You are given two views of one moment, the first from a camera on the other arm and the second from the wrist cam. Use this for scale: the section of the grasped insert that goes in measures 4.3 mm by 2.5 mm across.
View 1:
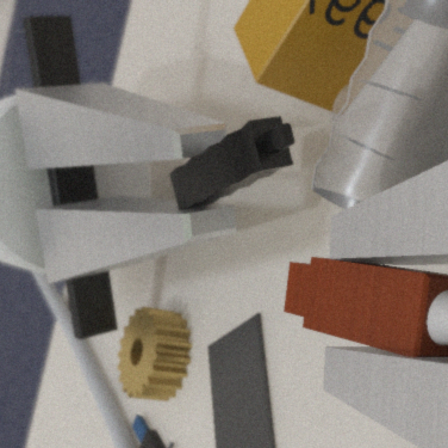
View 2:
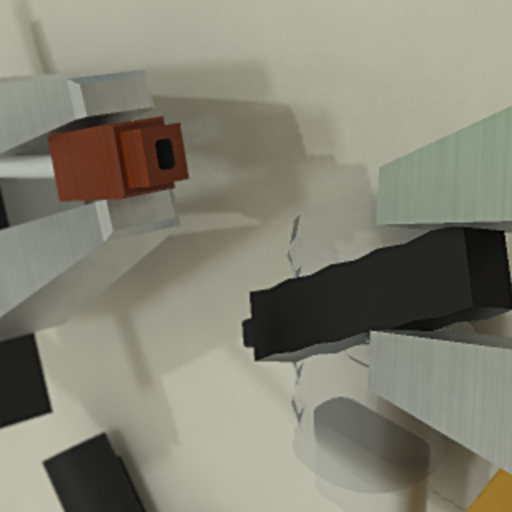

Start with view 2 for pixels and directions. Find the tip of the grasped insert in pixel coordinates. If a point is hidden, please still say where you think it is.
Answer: (249, 333)

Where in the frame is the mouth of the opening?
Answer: (165, 154)

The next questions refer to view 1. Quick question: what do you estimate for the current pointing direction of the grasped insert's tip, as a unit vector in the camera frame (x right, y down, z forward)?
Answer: [0.48, -0.11, -0.87]

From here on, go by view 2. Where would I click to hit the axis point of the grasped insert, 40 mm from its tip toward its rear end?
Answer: (450, 277)

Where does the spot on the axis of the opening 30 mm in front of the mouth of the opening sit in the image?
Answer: (279, 140)

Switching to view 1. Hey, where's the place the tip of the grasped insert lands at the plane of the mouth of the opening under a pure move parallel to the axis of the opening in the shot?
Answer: (330, 130)

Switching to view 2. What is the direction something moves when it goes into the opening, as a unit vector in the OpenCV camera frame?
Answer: [-0.54, -0.04, 0.84]

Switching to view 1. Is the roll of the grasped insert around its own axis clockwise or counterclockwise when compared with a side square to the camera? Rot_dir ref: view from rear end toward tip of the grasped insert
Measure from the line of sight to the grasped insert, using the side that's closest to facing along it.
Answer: Counterclockwise

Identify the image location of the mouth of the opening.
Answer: (302, 287)

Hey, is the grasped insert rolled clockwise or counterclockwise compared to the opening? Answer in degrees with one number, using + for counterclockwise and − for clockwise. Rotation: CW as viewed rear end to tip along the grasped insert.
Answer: -16

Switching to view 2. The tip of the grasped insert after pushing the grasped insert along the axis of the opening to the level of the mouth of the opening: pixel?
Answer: (205, 326)

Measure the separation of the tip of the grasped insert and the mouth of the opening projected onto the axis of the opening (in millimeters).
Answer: 12.4 mm

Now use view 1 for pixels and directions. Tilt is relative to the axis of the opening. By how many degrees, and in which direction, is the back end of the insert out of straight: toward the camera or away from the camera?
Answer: 5°, away from the camera

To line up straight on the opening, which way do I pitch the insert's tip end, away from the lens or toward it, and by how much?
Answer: Away from the lens, 5°

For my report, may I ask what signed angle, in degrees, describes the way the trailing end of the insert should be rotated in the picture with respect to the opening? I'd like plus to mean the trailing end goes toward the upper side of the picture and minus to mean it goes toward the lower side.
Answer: +14°

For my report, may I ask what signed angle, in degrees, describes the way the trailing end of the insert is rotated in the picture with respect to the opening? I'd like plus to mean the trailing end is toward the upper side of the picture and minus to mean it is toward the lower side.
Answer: -14°

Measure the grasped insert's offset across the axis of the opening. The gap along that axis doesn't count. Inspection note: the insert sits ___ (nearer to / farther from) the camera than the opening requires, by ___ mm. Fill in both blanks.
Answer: Farther from, 3.7 mm

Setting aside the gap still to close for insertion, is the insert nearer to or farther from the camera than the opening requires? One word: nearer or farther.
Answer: farther

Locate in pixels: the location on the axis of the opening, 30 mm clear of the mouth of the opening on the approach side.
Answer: (213, 269)

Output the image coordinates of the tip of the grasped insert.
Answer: (287, 133)

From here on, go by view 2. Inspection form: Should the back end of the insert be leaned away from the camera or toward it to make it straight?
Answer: The back end should be leaned 3° toward the camera.

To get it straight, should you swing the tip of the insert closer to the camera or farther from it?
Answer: farther
